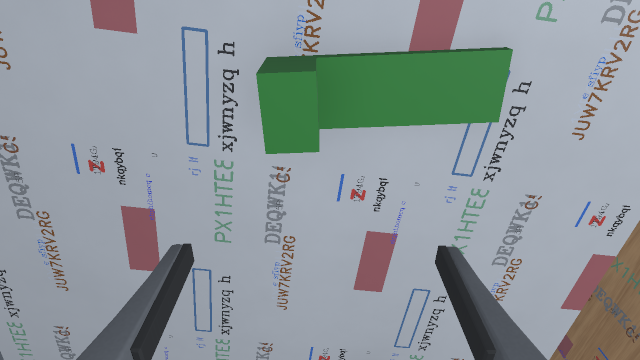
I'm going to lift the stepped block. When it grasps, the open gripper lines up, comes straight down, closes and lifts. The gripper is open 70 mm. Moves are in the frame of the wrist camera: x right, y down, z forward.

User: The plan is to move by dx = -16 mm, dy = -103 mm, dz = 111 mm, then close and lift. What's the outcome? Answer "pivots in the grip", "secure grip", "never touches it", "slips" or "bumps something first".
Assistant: never touches it

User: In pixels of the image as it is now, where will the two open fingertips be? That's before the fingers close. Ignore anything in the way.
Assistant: [230, 39] and [350, 40]

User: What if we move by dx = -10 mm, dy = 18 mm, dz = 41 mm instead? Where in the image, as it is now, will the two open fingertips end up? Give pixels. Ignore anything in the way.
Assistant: [203, 275] and [379, 277]

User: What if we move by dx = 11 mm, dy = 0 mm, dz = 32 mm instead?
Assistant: [251, 235] and [438, 236]

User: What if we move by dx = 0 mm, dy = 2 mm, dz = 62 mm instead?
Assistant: [240, 229] and [393, 231]

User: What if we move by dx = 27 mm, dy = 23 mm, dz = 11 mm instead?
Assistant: [289, 317] and [509, 318]

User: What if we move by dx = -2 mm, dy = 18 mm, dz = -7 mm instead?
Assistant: [176, 322] and [437, 324]

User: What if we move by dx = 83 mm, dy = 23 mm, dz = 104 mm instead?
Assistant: [402, 257] and [525, 258]

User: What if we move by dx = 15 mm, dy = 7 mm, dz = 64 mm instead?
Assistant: [272, 239] and [424, 240]
